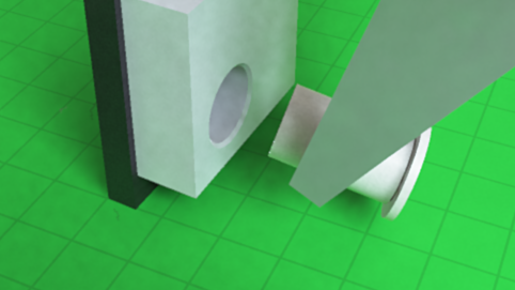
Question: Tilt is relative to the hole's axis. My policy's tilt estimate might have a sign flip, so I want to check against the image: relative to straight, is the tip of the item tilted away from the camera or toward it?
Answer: The tip is tilted toward the camera.

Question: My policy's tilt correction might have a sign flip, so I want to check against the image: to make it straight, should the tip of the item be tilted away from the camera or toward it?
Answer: The tip should be tilted away from the camera.

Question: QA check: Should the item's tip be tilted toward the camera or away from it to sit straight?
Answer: The tip should be tilted 20° away from the camera.

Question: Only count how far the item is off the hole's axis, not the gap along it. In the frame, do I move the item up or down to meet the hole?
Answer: down

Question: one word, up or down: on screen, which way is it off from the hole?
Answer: up

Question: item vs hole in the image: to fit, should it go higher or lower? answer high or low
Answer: low

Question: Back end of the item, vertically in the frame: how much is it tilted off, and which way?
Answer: 3°, down
